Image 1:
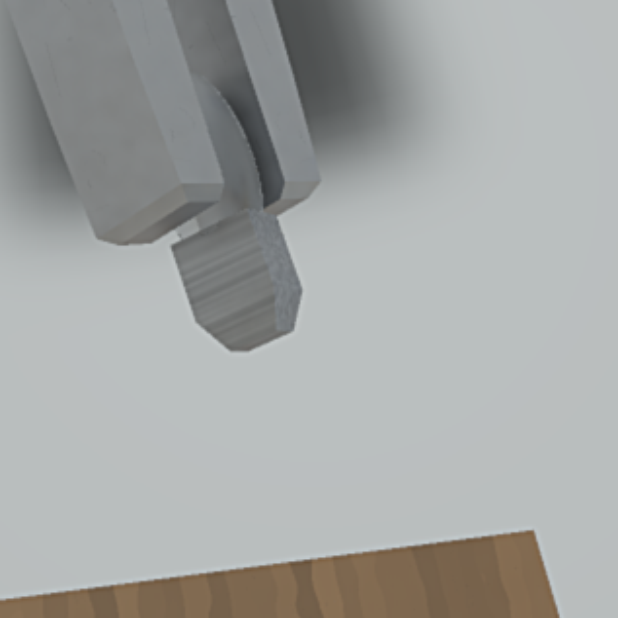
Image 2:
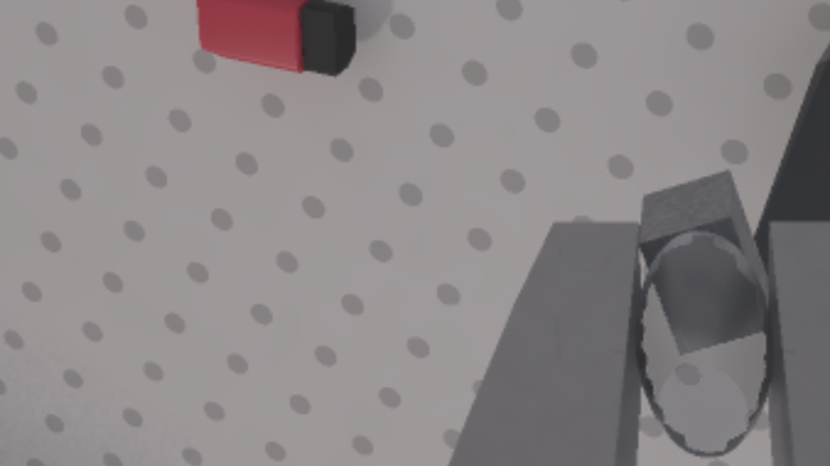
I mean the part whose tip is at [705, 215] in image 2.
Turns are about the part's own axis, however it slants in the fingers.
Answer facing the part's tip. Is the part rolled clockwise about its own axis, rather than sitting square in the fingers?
Yes

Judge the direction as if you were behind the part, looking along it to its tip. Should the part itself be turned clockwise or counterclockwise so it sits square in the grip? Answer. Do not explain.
Clockwise
